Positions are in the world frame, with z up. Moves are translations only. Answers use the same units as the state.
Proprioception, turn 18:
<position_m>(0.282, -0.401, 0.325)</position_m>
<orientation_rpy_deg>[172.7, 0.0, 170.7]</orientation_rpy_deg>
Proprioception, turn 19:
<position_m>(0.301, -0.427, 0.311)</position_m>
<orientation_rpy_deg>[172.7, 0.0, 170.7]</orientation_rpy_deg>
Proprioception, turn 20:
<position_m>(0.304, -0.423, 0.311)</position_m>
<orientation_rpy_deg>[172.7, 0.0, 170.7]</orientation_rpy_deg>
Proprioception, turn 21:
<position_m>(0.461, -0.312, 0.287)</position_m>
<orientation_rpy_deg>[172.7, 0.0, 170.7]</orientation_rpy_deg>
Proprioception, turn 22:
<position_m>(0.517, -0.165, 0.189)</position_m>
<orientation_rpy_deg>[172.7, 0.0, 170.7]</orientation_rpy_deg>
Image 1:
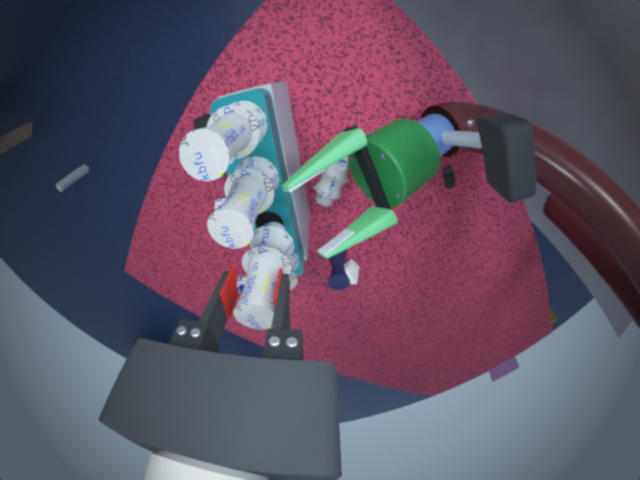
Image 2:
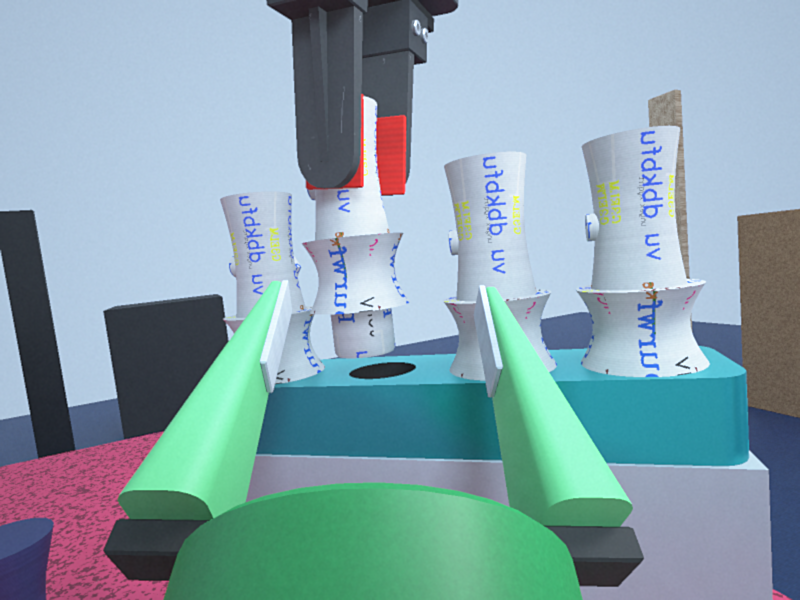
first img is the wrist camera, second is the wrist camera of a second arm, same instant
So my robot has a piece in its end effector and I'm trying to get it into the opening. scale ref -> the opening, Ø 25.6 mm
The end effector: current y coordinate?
-0.165 m

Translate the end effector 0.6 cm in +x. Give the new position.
(0.523, -0.165, 0.189)

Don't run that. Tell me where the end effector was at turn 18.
(0.282, -0.401, 0.325)
